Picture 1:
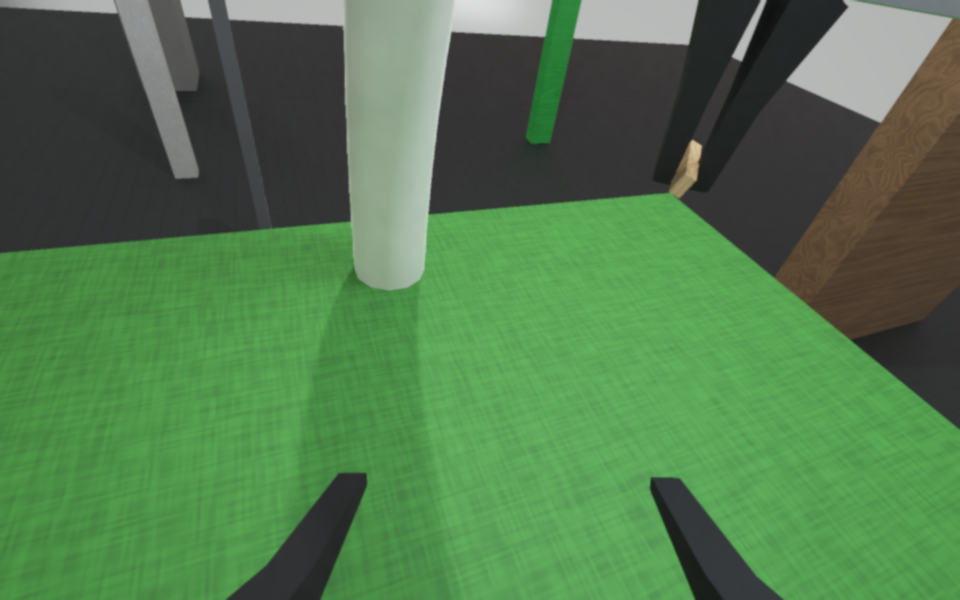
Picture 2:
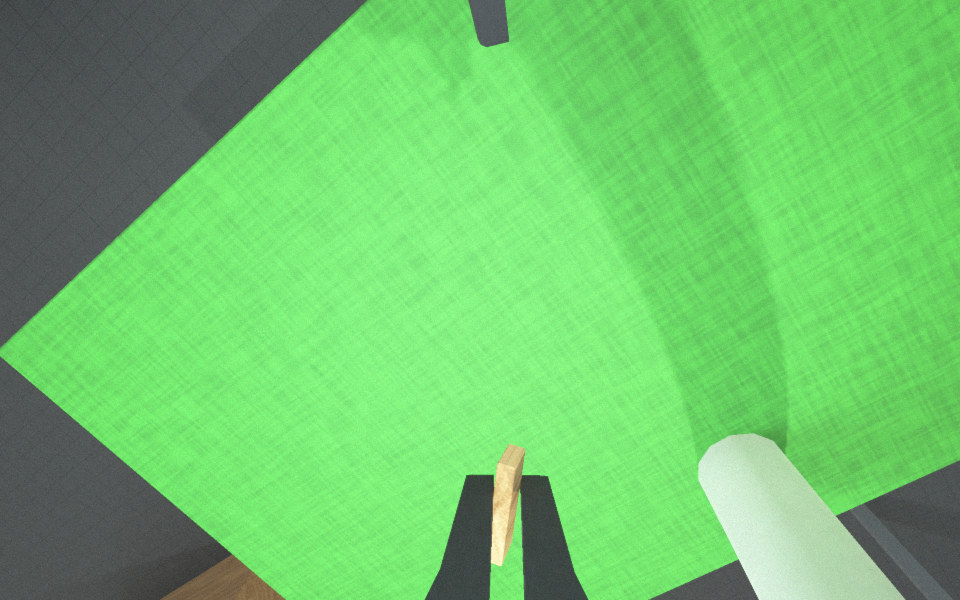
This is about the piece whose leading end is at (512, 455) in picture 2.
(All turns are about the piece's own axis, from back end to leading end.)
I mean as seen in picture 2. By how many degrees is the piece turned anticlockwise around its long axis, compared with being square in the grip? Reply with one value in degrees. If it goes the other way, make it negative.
-18
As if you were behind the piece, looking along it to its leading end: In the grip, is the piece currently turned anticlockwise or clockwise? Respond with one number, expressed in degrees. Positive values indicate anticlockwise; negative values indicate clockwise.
18
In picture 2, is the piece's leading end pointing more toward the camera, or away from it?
Toward
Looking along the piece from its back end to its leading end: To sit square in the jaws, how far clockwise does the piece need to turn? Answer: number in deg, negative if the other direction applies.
18
